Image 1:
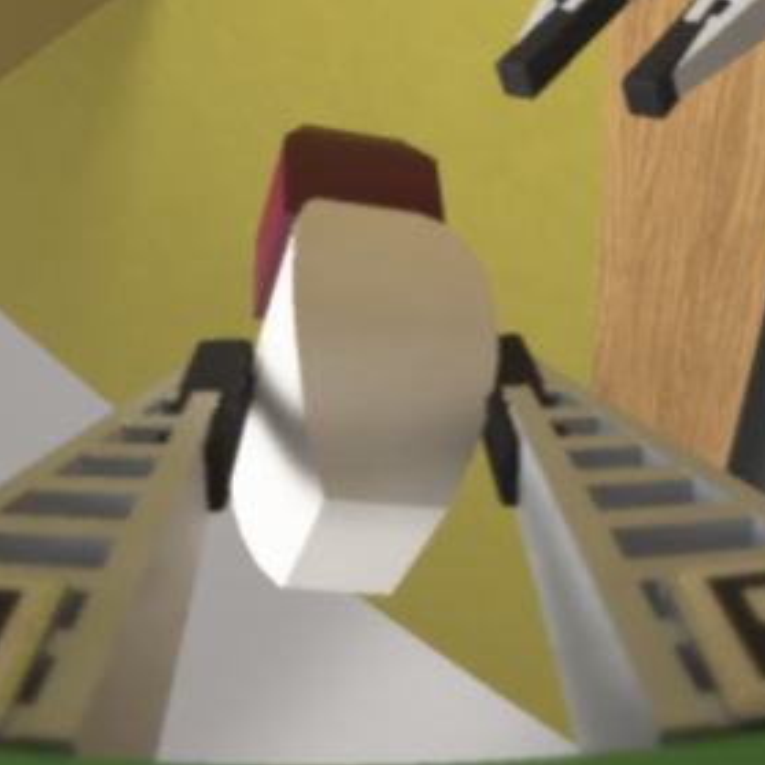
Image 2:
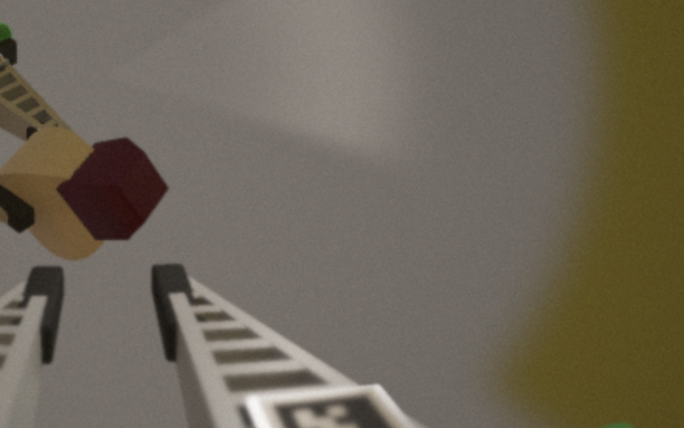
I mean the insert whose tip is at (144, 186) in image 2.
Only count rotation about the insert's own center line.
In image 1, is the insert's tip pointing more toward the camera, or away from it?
away

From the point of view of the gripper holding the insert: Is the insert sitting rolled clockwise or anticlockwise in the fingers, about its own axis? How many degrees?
clockwise, 15°
